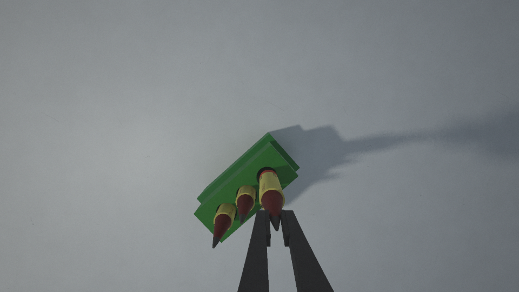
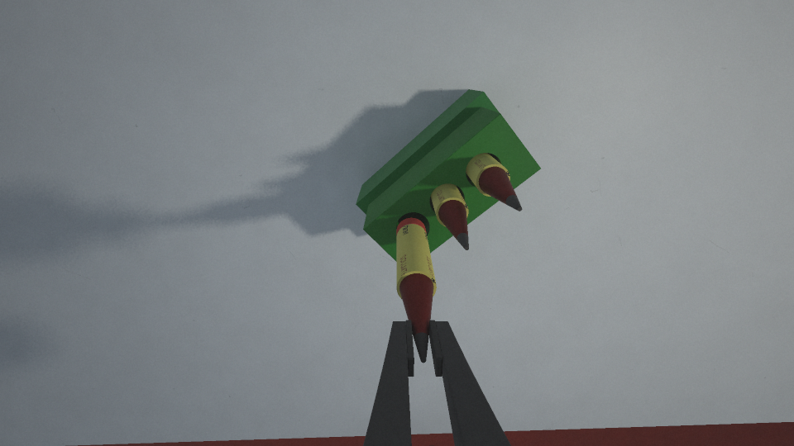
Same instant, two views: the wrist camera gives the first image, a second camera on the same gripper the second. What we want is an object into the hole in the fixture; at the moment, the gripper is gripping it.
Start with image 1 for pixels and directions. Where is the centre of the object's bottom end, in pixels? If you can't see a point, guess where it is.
(268, 178)

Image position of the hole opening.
(267, 177)

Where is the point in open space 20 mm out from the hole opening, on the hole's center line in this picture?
(267, 183)

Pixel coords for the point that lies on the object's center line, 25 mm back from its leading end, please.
(269, 186)

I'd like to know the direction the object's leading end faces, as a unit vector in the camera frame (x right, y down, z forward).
[0.00, -0.10, 1.00]

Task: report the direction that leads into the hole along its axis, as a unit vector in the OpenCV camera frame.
[0.00, -0.10, 1.00]

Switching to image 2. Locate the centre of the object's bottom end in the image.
(411, 230)

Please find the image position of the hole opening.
(412, 228)

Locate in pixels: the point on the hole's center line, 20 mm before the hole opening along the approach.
(414, 243)

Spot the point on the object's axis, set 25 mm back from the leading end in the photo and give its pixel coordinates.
(413, 251)

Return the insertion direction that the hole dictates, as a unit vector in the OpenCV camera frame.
[0.00, -0.40, 0.92]

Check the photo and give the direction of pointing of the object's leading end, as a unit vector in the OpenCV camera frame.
[0.00, -0.39, 0.92]

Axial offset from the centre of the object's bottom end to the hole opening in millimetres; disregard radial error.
4 mm

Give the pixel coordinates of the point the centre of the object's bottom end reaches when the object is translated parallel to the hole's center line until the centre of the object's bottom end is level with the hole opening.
(410, 227)

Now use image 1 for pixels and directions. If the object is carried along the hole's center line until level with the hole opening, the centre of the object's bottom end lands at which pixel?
(268, 177)
